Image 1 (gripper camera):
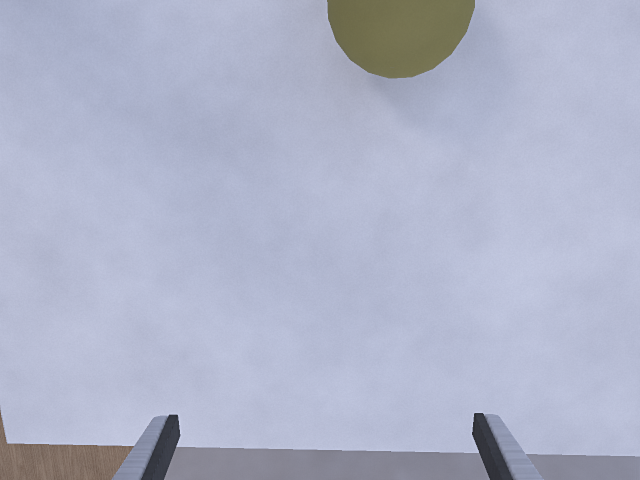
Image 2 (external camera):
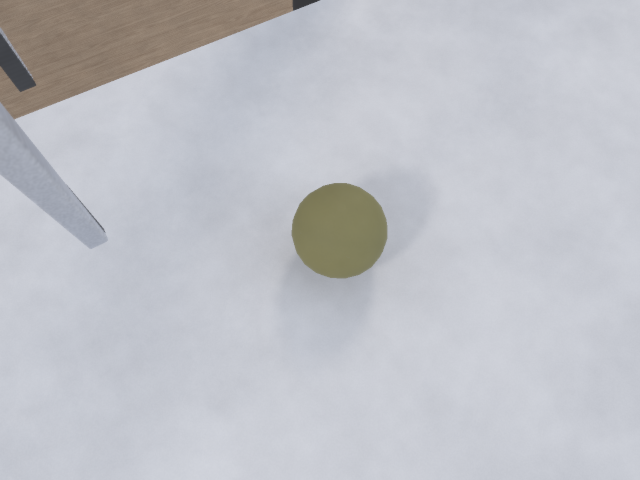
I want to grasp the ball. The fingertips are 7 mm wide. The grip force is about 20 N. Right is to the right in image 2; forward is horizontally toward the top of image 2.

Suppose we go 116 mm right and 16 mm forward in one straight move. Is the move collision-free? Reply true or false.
true
